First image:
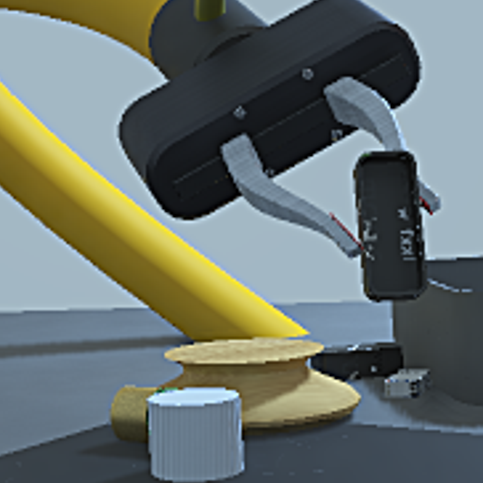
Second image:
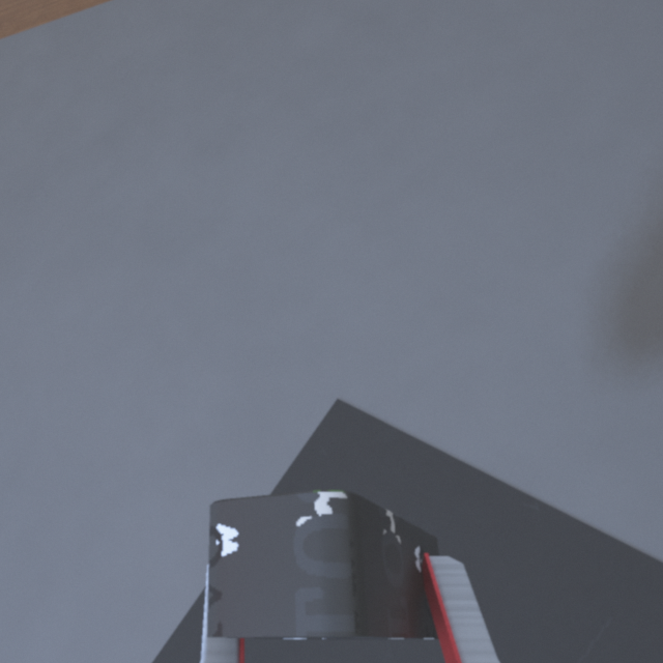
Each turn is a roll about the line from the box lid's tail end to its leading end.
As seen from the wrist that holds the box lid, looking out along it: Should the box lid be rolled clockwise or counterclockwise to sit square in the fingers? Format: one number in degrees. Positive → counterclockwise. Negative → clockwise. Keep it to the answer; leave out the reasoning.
-27
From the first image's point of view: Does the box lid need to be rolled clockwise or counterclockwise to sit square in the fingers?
Counterclockwise
